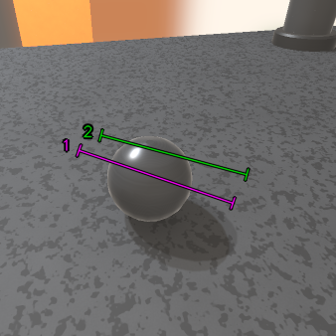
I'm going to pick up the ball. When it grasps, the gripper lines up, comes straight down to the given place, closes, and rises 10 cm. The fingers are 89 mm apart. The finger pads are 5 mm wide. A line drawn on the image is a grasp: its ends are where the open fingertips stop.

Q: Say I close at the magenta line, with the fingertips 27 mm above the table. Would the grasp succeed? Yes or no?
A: Yes
